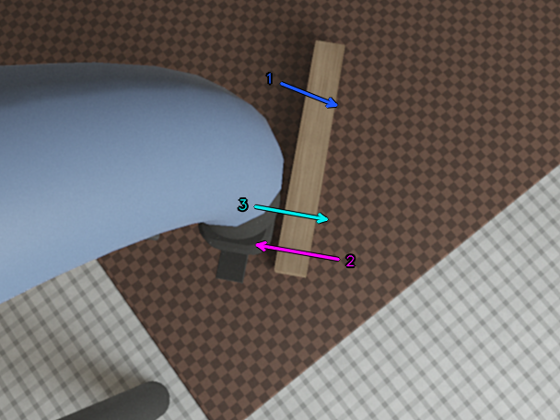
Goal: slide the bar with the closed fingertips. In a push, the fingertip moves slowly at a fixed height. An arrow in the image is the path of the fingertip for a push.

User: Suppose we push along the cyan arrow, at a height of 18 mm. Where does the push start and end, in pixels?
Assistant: From (255, 206) to (326, 219)

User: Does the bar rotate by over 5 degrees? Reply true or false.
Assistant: true
